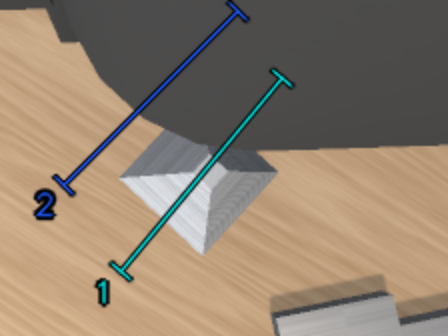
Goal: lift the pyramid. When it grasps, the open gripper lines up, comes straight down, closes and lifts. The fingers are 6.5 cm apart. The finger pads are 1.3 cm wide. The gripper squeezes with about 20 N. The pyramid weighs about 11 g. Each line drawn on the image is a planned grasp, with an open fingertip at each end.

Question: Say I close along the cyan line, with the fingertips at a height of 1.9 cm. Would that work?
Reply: Yes.
